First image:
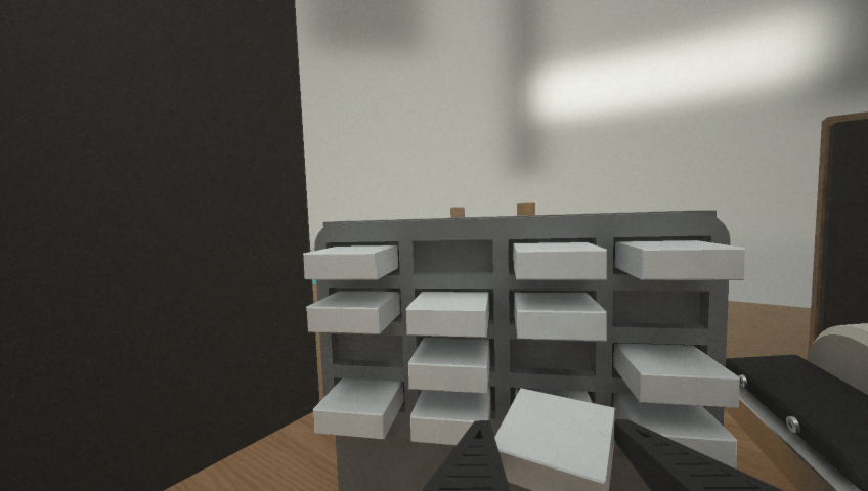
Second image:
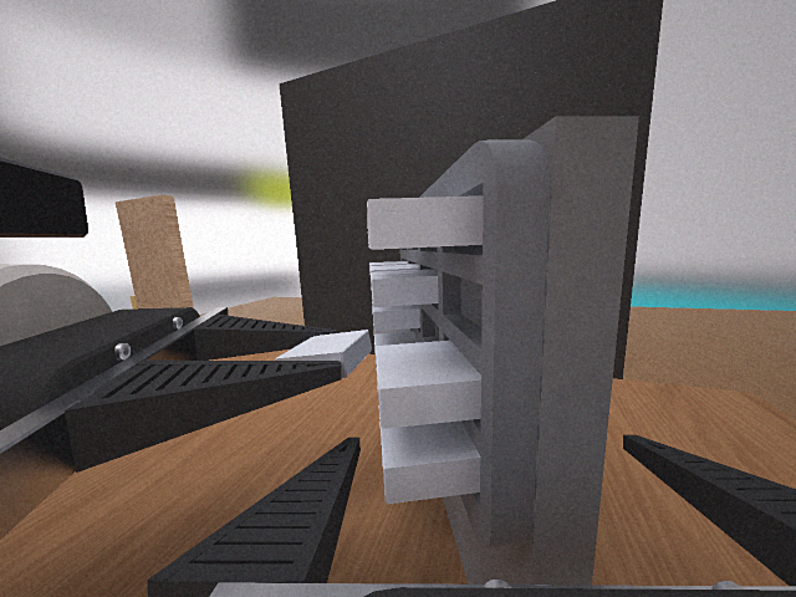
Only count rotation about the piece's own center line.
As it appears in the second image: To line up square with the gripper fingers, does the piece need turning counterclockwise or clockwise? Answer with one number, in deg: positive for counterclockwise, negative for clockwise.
5

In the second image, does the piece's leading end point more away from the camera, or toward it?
Toward
